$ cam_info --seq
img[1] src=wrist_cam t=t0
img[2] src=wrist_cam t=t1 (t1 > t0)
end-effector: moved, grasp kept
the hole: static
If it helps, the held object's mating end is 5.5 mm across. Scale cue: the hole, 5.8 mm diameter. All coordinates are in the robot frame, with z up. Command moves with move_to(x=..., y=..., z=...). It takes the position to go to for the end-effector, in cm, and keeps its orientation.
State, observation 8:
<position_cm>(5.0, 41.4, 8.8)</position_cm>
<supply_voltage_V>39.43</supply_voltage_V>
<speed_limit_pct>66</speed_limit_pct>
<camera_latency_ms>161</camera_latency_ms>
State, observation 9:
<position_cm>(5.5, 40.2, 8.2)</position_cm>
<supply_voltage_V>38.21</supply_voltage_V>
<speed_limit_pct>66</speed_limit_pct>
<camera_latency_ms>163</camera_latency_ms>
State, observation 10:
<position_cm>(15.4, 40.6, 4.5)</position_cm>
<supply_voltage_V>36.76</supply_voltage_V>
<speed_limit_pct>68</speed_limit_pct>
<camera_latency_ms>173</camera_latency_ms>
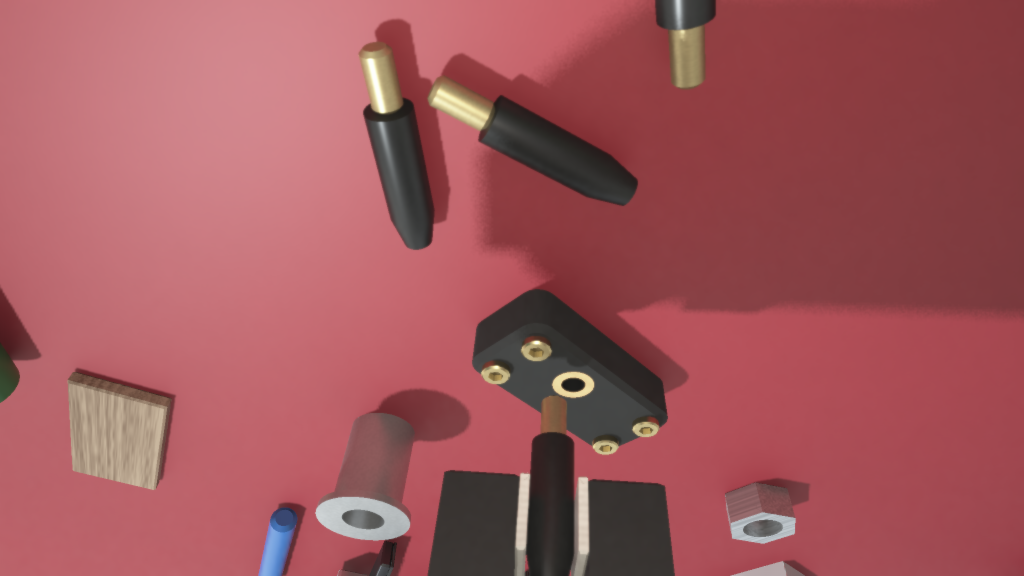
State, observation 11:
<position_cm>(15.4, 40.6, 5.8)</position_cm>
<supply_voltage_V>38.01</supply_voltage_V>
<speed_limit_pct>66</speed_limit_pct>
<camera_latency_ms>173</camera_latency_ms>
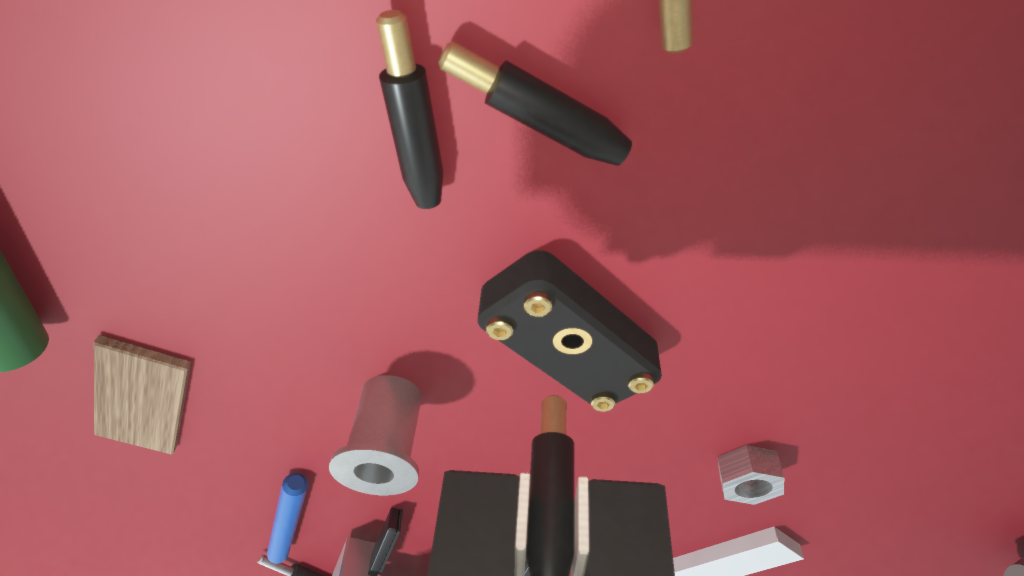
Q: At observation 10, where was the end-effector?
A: (15.4, 40.6, 4.5)

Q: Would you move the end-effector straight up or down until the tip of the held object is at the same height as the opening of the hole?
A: move_to(x=15.4, y=40.6, z=3.5)

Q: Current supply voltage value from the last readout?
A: 38.01 V

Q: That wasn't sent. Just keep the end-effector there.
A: move_to(x=15.4, y=40.6, z=5.8)
